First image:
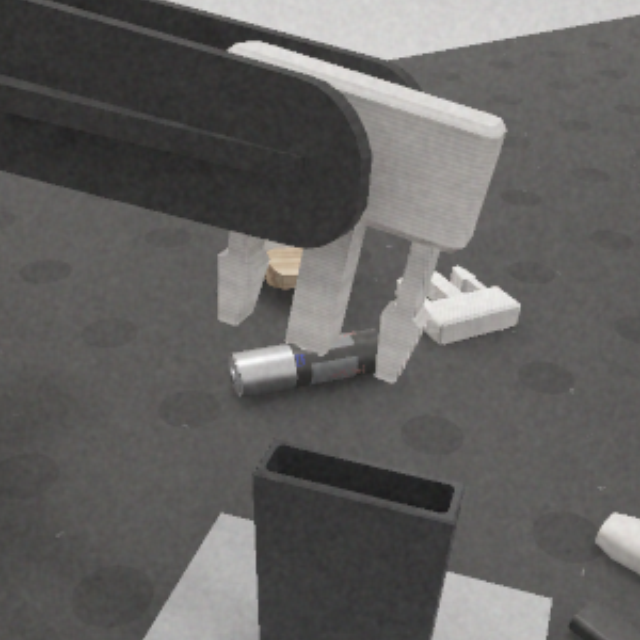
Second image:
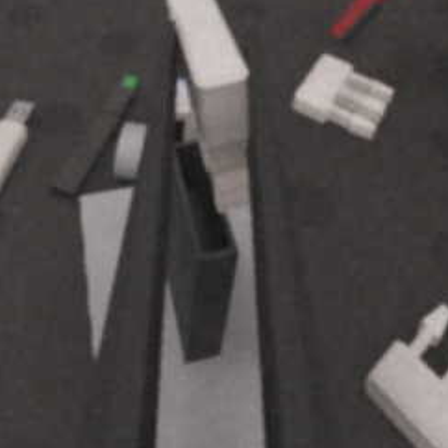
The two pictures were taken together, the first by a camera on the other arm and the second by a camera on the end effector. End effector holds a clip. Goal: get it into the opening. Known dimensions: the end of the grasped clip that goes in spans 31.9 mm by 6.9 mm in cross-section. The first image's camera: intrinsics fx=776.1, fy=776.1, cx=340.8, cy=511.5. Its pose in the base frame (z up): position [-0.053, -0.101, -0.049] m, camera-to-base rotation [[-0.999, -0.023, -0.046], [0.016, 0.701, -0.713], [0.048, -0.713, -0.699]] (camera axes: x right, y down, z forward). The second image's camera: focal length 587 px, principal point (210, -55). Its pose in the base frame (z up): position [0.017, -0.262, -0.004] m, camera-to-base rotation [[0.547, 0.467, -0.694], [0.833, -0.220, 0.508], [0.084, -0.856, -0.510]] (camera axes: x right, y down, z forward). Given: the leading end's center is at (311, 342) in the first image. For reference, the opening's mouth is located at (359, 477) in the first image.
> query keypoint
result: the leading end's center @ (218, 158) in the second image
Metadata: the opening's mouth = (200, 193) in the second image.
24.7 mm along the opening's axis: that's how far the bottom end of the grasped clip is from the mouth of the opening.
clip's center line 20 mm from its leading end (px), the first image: (340, 211)
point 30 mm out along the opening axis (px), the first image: (372, 324)
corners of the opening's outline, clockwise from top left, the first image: (278, 443), (456, 486), (447, 515), (263, 469)
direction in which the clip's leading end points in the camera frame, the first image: [-0.22, 0.76, 0.61]
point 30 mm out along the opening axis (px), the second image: (210, 112)
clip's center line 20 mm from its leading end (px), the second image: (210, 89)
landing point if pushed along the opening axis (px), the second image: (209, 225)
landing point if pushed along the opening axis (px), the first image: (308, 465)

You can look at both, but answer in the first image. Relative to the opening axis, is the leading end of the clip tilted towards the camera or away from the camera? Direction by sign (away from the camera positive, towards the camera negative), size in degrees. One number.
-6

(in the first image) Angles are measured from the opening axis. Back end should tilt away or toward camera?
toward

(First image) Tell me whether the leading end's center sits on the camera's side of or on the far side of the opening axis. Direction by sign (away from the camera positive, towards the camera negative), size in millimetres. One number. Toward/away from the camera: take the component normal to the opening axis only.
+2.6

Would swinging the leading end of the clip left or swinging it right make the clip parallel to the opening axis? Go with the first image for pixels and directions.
right

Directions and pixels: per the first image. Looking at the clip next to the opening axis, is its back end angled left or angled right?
right

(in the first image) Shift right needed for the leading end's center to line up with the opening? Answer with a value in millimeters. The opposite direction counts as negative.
+8.9

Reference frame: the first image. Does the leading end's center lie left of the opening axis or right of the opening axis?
left

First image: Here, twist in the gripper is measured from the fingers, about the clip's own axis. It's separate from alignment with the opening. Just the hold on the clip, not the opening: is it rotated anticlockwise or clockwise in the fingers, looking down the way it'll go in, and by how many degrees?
Anticlockwise, 13°

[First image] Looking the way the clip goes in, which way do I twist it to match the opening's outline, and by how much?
Counterclockwise, 2°

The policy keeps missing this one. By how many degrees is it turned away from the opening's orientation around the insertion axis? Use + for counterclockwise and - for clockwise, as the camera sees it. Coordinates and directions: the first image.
-2°

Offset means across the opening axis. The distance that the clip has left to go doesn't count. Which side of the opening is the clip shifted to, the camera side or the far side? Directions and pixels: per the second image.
The camera side, 8.7 mm.

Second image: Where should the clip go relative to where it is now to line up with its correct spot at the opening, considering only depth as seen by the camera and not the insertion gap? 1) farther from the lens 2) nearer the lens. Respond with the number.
1
